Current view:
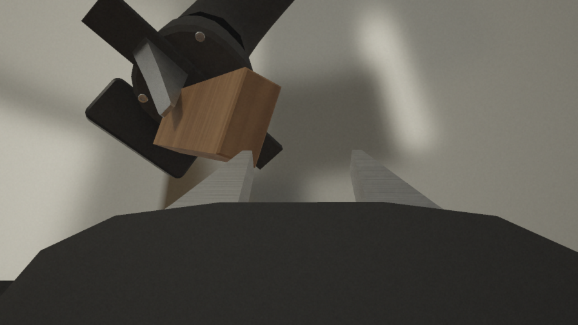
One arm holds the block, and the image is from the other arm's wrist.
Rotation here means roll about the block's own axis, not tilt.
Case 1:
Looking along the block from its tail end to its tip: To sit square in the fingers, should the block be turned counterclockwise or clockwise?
counterclockwise
